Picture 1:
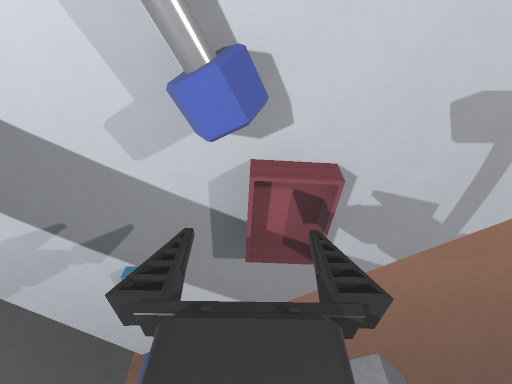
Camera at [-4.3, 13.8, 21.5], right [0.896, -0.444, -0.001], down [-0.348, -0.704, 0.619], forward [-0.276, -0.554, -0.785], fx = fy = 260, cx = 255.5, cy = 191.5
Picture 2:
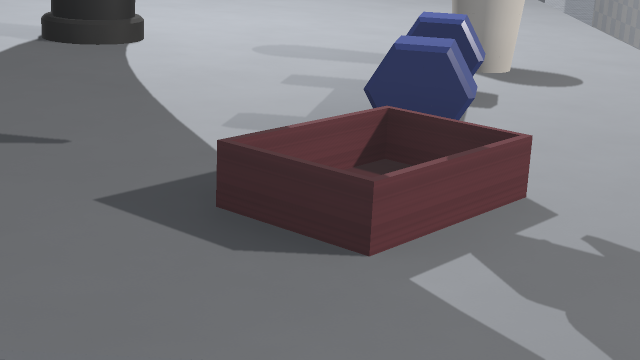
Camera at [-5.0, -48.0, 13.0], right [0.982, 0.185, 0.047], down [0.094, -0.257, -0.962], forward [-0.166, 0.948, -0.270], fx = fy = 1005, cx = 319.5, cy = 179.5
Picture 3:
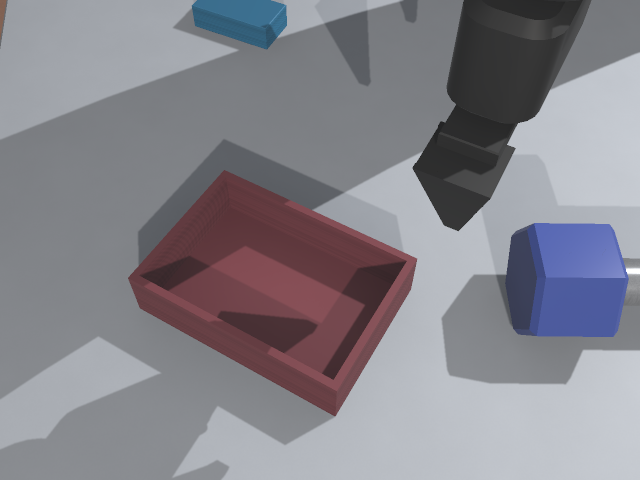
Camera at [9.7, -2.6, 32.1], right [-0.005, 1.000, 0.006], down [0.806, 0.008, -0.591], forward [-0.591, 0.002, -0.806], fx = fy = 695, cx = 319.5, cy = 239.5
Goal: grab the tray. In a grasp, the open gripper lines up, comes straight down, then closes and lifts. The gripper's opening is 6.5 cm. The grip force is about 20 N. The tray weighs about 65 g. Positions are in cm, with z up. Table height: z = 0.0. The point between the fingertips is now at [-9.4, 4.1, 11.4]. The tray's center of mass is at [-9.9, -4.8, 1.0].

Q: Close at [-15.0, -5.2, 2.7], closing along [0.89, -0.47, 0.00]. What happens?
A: It's held firmly, and lifts cleanly.
